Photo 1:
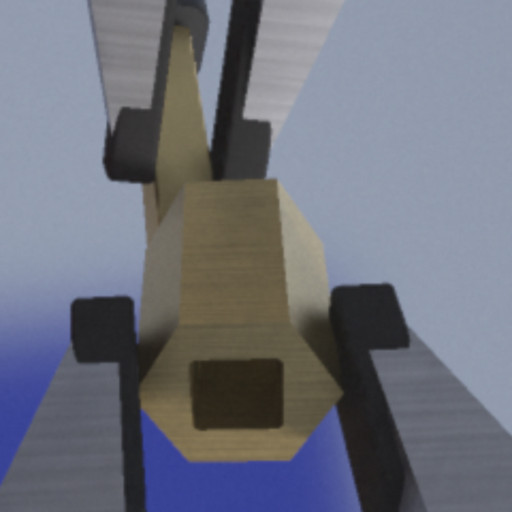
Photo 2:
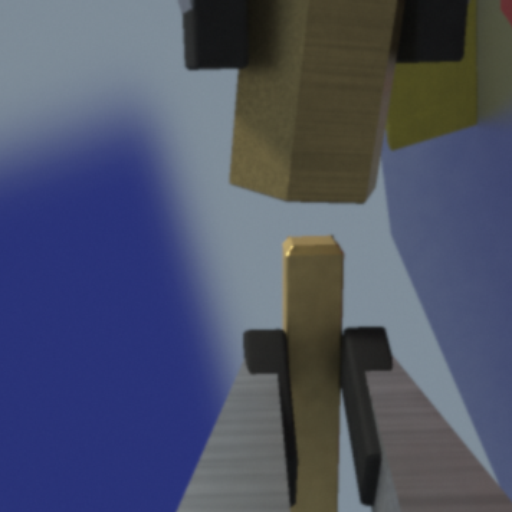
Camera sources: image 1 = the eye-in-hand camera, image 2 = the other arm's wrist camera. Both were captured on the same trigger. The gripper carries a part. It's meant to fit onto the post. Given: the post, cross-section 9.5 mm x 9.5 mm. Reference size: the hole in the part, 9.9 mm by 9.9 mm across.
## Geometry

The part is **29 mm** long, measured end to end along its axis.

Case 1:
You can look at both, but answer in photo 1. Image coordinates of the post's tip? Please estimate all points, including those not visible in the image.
[187, 270]

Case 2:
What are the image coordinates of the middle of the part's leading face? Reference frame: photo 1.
[233, 245]

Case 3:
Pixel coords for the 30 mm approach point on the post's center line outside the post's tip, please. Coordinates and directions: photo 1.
[206, 425]

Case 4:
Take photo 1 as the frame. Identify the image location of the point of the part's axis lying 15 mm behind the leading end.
[234, 315]

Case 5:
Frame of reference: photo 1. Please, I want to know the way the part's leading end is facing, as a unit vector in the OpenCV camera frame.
[0.09, -0.59, 0.80]

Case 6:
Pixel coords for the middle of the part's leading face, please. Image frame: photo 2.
[303, 187]

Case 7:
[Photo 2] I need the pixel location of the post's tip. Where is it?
[312, 240]

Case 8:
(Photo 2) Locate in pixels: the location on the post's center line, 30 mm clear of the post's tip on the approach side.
[314, 46]

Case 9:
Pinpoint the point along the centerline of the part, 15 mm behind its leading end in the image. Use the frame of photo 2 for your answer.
[317, 78]

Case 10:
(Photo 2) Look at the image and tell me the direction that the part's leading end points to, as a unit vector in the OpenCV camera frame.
[-0.08, 0.91, 0.41]

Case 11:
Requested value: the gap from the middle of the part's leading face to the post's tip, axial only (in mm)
10.8

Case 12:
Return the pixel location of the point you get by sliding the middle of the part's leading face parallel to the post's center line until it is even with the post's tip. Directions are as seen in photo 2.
[303, 259]

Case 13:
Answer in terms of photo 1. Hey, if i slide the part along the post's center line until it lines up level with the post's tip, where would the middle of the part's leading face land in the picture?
[224, 196]

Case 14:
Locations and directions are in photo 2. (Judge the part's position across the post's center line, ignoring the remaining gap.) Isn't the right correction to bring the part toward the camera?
No

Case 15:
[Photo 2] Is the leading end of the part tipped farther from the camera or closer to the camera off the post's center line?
Farther

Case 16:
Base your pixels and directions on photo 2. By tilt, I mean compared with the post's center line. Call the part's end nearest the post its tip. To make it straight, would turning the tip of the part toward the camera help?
Yes

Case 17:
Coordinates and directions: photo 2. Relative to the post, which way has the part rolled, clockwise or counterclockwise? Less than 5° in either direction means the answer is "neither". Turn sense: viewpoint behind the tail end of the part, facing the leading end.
Counterclockwise

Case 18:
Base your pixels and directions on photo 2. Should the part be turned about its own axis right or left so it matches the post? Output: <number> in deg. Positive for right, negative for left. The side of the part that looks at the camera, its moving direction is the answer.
-13.1

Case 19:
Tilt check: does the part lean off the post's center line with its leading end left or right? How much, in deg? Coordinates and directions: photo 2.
6.6° left

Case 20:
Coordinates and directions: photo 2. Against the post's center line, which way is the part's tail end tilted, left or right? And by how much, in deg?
6.6° right
